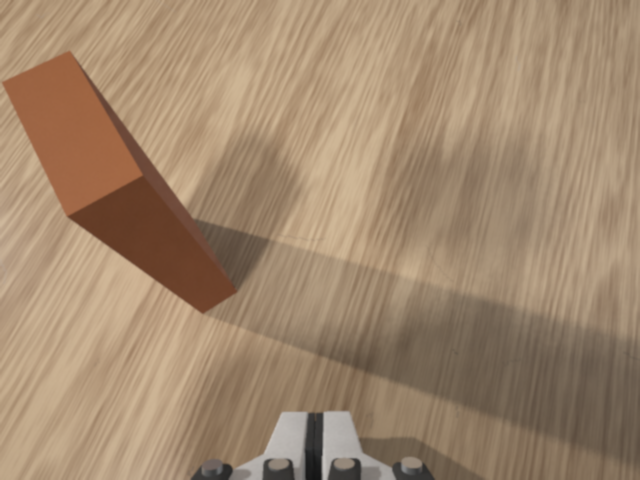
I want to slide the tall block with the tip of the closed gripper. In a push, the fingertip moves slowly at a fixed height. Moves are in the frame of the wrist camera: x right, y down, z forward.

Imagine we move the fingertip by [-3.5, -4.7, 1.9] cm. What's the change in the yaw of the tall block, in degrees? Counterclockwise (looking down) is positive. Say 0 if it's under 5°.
0

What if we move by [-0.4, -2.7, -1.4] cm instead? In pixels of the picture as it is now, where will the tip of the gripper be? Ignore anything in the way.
[300, 373]

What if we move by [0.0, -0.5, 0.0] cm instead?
[316, 432]
